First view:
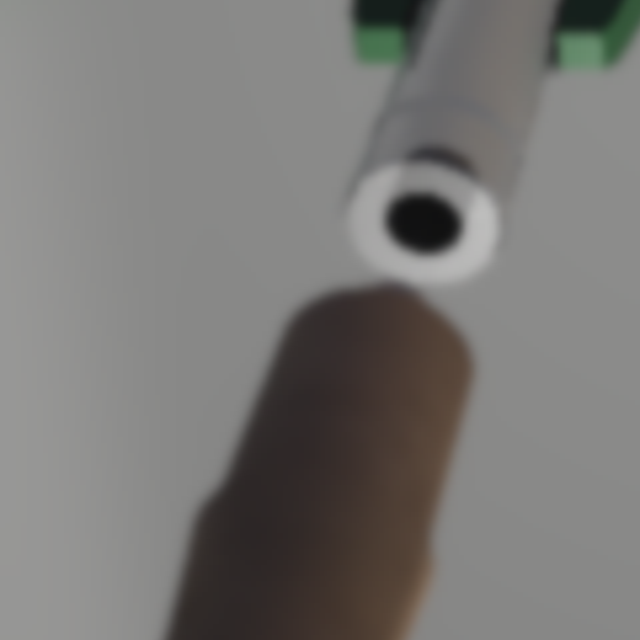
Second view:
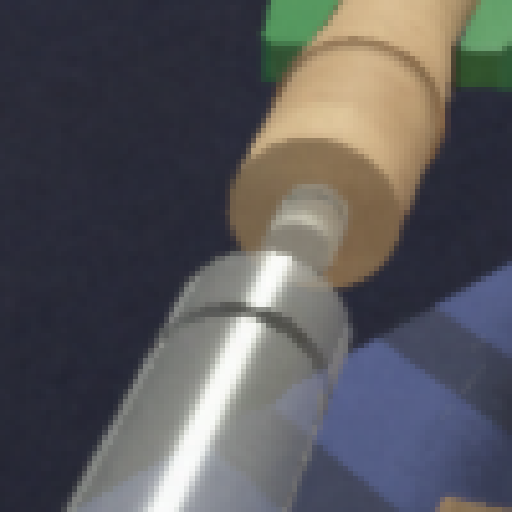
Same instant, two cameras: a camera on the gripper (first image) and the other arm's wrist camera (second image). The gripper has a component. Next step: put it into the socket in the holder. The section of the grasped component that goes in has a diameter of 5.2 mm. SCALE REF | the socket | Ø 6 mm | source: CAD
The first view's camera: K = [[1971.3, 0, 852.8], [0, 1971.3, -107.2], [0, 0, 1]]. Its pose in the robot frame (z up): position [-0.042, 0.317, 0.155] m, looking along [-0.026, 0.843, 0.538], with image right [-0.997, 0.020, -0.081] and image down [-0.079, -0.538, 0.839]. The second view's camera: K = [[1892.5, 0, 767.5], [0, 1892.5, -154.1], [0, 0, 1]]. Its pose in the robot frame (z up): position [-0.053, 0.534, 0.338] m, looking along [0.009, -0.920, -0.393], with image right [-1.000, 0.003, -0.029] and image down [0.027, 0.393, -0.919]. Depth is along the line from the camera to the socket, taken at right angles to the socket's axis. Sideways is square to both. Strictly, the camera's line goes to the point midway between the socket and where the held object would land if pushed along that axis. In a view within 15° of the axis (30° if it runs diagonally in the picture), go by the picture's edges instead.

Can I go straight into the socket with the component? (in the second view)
Yes. It's lined up and straight, so slide it straight in.
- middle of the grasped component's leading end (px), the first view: [395, 308]
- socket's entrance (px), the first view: [423, 223]
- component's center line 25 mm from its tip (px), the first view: [301, 587]
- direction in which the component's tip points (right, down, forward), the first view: [0.01, -0.47, 0.88]
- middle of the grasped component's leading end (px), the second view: [297, 252]
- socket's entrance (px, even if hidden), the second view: [265, 324]
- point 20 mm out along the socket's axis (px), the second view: [328, 183]
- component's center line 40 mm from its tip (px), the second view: [397, 30]
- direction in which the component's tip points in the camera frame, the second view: [0.00, 0.32, -0.95]
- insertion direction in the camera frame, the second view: [0.00, 0.32, -0.95]
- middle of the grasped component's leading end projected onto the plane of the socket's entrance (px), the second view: [265, 324]
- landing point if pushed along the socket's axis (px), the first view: [423, 223]
